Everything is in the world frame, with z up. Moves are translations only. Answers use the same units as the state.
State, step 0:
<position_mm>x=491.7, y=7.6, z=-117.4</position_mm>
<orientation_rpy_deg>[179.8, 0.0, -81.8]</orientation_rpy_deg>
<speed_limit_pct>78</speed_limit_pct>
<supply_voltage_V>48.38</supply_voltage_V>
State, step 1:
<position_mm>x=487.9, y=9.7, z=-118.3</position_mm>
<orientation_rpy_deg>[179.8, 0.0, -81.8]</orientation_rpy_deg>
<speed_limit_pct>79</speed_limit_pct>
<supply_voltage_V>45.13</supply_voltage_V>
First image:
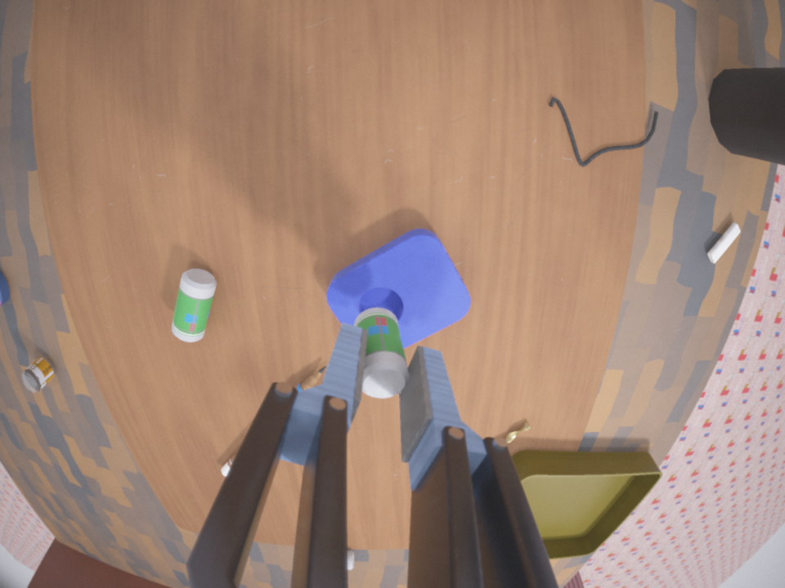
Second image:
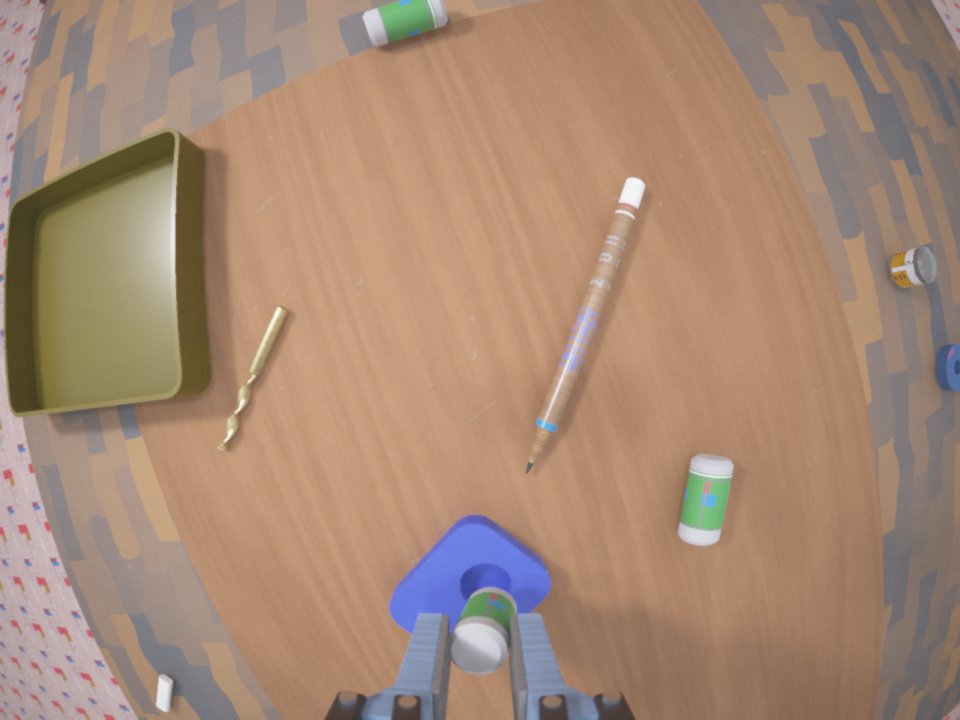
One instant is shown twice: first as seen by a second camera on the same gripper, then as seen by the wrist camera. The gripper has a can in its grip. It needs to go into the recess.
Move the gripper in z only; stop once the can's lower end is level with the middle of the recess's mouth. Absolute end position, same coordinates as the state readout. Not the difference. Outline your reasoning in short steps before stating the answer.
Now at x=487.9, y=9.7, z=-118.3
Move by x=0.0, y=0.0, z=-18.7
x: 487.9 + 0.0 = 487.9
y: 9.7 + 0.0 = 9.7
z: -118.3 - 18.7 = -137.0
Answer: x=487.9, y=9.7, z=-137.0
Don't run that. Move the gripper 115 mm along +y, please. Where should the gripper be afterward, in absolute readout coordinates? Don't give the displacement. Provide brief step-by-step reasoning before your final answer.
Now at x=487.9, y=9.7, z=-118.3
Move by x=0.0, y=115.0, z=0.0
x: 487.9 + 0.0 = 487.9
y: 9.7 + 115.0 = 124.7
z: -118.3 + 0.0 = -118.3
Answer: x=487.9, y=124.7, z=-118.3
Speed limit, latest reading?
79%
